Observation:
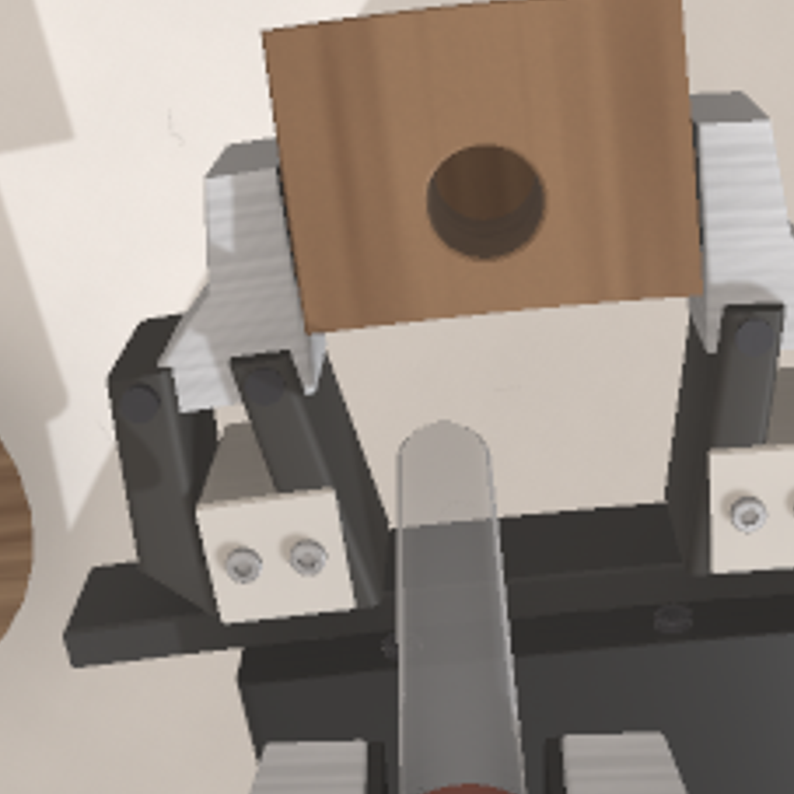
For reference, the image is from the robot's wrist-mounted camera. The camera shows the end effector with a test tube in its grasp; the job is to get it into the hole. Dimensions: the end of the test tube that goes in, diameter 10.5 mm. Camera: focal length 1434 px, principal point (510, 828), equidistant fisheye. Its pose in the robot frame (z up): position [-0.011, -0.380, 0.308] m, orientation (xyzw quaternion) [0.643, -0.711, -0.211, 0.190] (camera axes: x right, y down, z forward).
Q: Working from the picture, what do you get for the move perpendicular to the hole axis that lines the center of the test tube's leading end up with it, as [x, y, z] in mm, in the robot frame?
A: [27.9, -7.6, -0.2]
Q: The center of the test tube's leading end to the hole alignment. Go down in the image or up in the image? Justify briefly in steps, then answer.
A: Tip at (443, 458), hole at (484, 202)
Gap along the axis ≈ 1.3 mm
Pushed straight in, it lands at (443, 454)
Its miss has a component of 252.3 px down in the image
Scale that way ≈ 8.84 px/mm
Offset = 252.3 / 8.84 = 28.5 mm
Answer: Up
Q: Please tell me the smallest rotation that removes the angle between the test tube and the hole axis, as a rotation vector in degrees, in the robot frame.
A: [-1, 14, 0]
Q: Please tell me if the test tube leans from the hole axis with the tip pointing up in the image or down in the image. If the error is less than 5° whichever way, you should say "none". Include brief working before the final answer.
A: Tip at (443, 458)
50 mm back along its center line: (461, 773)
If it were straight, that would be at (428, 652)
The difference has a component of 130.4 px down in the image
At about 10.75 px/mm, that's 130.4 / 10.75 = 12.1 mm
Its tail end leans asin(12.1 / 50) = 14° that way, so its tip points up in the image
Answer: Up
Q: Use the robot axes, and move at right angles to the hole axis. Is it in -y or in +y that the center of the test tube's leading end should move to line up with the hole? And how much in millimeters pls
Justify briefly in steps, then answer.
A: Move right ≈ 4.7 mm, along [-0.10, -0.99, -0.02]
Move down in the image ≈ -28.5 mm, along [-0.99, 0.10, 0.00]
y: 4.7 × -0.99 + -28.5 × 0.1 = -7.5 mm
Answer: 7.5 mm -y
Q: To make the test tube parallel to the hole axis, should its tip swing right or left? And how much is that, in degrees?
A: 3° right
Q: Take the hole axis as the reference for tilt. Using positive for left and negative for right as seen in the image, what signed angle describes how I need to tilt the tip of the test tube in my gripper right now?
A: -3°
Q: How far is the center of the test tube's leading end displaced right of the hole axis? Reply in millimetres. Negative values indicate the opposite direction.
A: -4.7
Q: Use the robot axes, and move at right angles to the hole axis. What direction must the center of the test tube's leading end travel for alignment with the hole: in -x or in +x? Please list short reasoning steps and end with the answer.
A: Move right ≈ 4.7 mm, along [-0.10, -0.99, -0.02]
Move down in the image ≈ -28.5 mm, along [-0.99, 0.10, 0.00]
x: 4.7 × -0.1 + -28.5 × -0.99 = 27.7 mm
Answer: +x
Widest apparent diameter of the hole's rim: 118 px
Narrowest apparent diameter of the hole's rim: 113 px
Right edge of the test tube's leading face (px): (485, 456)
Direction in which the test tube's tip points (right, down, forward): [-0.07, -0.73, 0.68]
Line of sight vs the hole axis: 8°
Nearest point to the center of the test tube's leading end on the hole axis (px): (484, 204)
